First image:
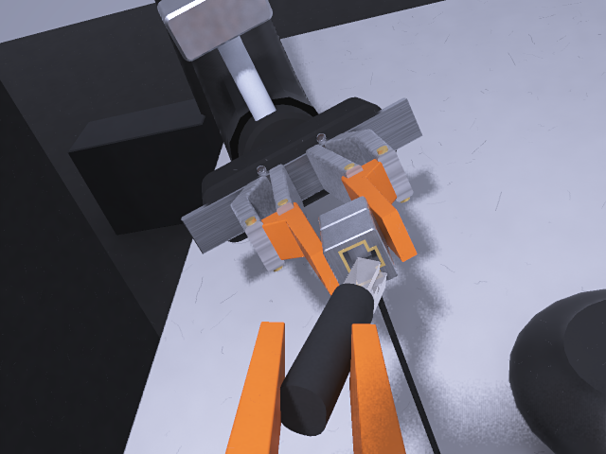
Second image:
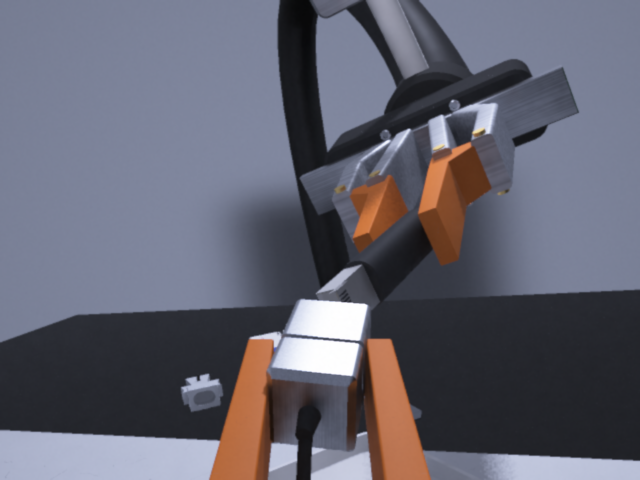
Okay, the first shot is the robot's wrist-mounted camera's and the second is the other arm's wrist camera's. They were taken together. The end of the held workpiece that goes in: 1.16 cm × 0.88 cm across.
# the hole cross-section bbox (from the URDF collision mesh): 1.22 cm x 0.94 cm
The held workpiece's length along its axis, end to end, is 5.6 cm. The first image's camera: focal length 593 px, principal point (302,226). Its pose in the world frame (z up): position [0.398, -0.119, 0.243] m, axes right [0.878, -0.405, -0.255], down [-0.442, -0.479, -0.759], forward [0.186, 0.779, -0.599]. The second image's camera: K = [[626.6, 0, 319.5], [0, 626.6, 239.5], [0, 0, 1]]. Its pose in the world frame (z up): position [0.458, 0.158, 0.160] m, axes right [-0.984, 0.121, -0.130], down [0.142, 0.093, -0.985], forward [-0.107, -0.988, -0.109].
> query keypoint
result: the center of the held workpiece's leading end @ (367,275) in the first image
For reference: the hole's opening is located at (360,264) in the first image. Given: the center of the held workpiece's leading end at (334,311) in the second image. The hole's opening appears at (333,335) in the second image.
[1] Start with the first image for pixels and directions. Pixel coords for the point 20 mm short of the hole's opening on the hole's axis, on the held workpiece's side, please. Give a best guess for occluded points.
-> (369,296)

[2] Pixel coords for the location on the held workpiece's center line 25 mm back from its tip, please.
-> (342,326)

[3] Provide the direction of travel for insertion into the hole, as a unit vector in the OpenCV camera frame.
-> [-0.02, -0.39, 0.92]

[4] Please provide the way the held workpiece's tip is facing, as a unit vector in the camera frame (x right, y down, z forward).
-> [0.35, -0.45, 0.82]

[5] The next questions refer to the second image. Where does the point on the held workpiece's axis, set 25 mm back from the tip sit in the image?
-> (379,269)

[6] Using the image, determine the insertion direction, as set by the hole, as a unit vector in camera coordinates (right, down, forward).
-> [-0.17, 0.38, -0.91]

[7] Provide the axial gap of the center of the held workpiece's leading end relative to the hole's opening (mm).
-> 10

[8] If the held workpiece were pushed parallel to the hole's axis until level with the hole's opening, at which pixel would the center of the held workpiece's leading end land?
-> (327,332)

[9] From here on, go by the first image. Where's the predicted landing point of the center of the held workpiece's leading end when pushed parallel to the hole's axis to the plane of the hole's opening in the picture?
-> (363,260)

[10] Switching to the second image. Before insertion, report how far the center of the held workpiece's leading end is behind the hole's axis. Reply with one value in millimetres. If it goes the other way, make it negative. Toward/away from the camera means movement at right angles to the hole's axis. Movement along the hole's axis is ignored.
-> 0

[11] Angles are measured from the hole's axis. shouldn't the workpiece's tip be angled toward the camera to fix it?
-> yes

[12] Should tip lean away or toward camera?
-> toward

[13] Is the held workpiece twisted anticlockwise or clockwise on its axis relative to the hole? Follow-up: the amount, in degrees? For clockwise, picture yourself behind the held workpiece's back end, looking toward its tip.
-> 28° clockwise

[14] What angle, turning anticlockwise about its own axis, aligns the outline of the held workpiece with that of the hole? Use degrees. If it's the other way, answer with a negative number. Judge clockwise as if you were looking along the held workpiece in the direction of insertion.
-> 28

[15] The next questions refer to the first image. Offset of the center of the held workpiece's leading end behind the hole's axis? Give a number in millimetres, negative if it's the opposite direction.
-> -1

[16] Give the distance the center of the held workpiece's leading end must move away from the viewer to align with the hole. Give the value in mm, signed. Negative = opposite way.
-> 1
